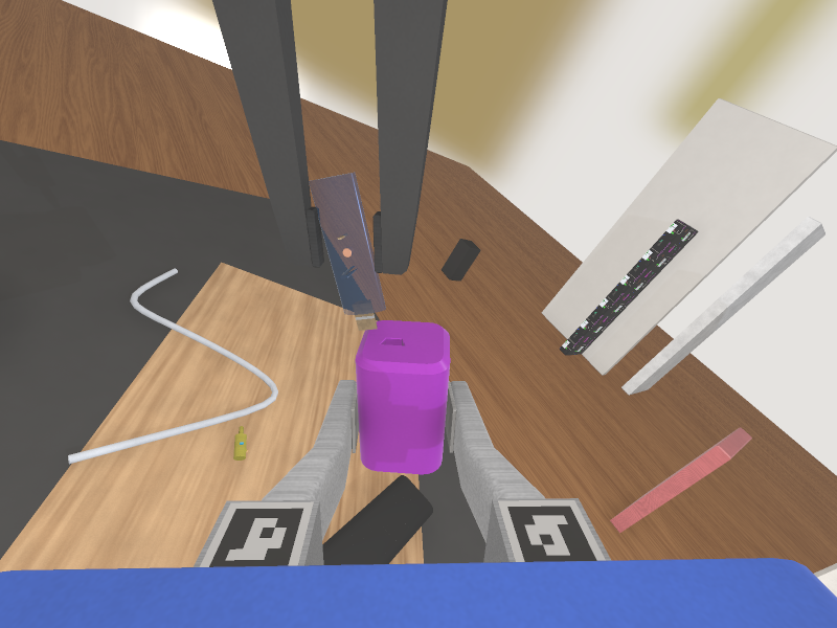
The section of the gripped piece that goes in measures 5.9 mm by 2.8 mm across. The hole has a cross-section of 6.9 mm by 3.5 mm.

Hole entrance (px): (393, 341)
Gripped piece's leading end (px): (369, 327)
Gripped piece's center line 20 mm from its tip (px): (353, 264)
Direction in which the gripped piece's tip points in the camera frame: [0.18, 0.91, 0.37]
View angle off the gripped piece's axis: 68°
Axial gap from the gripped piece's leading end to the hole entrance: 0.07 cm
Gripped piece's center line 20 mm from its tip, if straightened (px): (367, 265)
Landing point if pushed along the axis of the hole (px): (369, 330)
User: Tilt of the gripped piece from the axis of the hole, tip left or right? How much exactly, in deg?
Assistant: 12° right
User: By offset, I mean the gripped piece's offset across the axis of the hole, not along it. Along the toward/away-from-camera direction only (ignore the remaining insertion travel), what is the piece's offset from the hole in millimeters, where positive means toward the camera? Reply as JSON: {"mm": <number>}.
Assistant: {"mm": -6.8}
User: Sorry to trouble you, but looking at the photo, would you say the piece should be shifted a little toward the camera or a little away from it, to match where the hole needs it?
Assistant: toward
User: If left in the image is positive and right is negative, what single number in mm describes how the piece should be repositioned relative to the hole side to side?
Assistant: -6.9 mm
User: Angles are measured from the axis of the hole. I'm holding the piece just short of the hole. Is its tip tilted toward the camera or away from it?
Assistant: Toward the camera.
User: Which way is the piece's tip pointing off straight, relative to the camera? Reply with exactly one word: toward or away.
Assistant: toward
